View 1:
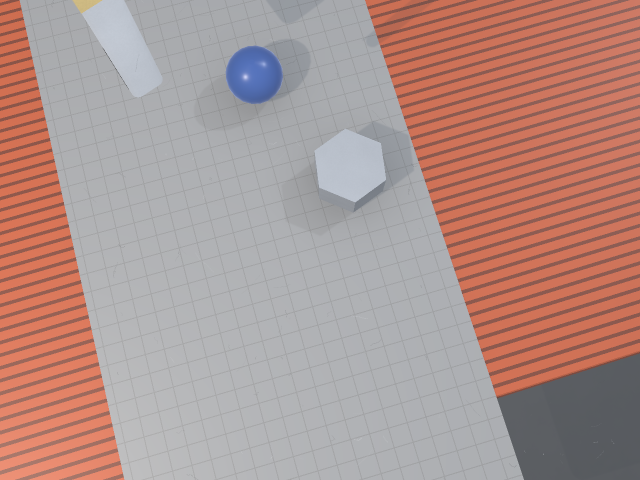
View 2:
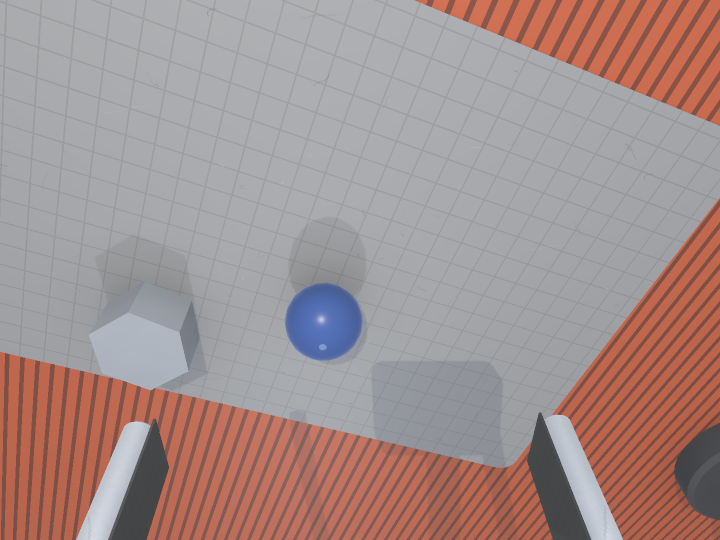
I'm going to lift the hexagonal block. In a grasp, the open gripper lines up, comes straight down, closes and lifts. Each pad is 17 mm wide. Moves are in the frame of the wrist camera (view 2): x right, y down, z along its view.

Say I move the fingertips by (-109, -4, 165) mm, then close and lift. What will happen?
It's held firmly, and lifts cleanly.

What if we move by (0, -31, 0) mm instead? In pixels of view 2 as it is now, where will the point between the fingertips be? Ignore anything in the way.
(349, 309)

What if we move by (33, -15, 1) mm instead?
(486, 376)

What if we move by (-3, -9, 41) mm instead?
(342, 372)

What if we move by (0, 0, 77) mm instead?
(353, 377)

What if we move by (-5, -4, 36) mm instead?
(333, 389)

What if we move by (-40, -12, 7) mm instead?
(188, 384)
